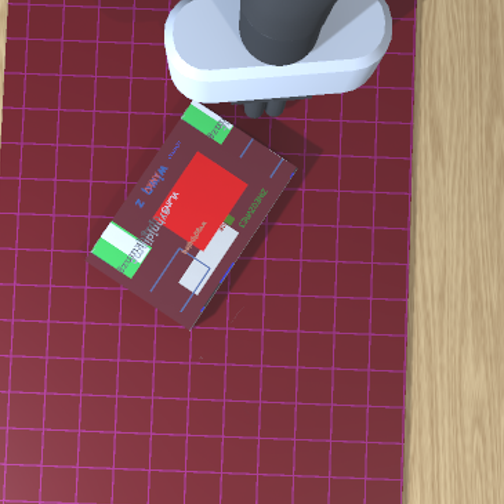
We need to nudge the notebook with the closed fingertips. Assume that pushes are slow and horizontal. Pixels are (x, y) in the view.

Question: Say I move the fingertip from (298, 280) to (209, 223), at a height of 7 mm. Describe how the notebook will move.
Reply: It slides along with almost no turn.
